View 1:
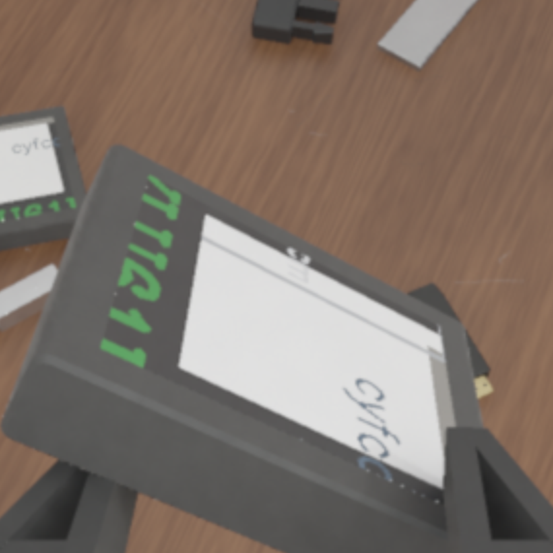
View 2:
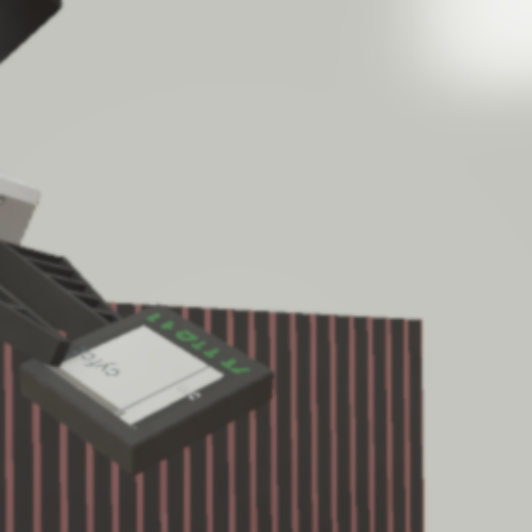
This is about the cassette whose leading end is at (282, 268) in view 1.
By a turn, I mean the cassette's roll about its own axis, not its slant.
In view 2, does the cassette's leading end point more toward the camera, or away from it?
toward
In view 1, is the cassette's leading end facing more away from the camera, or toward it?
away
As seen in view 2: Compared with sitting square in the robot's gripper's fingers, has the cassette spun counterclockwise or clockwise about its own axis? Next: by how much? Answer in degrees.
31° counterclockwise
